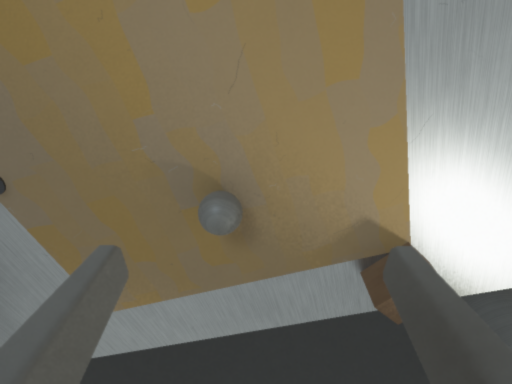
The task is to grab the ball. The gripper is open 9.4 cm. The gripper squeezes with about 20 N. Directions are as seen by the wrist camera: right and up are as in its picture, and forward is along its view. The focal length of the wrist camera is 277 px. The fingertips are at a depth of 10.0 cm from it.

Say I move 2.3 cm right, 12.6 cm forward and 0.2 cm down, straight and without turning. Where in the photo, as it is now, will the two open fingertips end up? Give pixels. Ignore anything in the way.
(226, 224) and (341, 225)

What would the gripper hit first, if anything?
The ball

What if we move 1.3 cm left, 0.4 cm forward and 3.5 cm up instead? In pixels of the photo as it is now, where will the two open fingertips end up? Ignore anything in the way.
(95, 164) and (346, 165)
